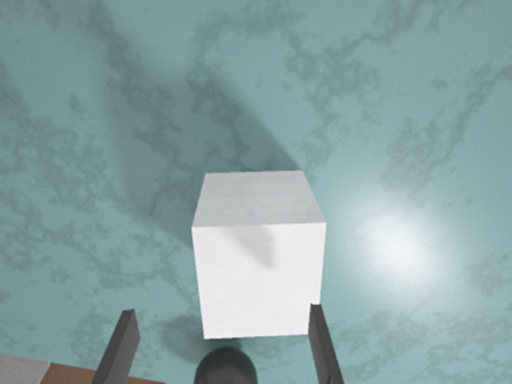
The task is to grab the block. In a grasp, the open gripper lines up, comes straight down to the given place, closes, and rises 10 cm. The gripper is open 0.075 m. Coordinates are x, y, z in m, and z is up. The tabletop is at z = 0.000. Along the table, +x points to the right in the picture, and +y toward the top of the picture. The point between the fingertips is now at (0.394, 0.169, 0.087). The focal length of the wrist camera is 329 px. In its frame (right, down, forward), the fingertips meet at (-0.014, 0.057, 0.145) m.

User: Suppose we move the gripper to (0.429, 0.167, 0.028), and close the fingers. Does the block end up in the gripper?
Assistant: No.
